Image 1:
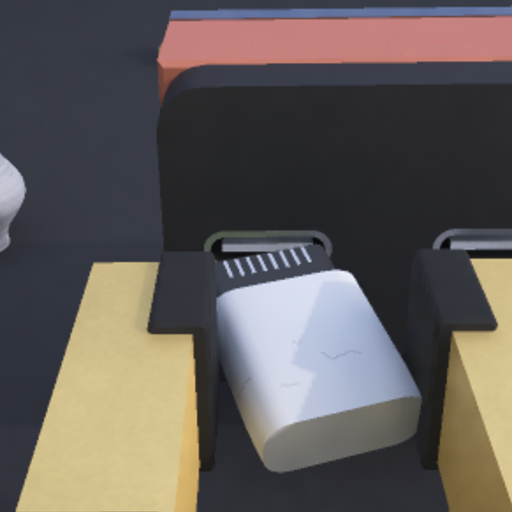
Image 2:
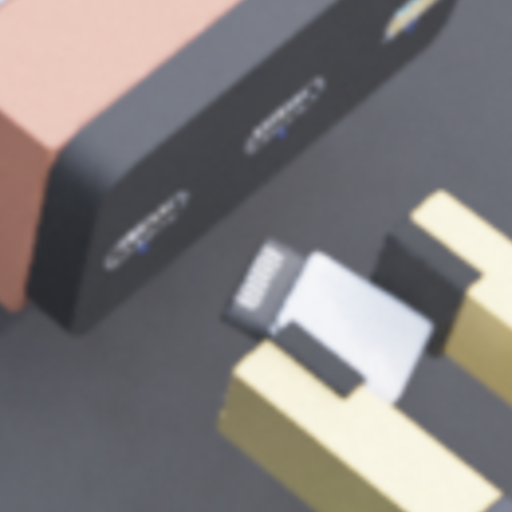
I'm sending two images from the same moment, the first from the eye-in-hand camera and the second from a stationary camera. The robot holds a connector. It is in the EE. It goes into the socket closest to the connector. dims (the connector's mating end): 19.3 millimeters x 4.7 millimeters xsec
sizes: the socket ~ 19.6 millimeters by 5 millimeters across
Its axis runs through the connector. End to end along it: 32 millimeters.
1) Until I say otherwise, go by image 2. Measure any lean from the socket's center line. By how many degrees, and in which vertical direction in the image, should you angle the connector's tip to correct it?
8° up
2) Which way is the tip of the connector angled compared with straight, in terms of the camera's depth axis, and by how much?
Toward the camera, 20°
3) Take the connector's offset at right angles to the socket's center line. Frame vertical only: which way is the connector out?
Toward the top
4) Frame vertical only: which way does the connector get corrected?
Toward the bottom
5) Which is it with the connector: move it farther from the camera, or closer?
Move it farther from the camera, 8.3 mm.
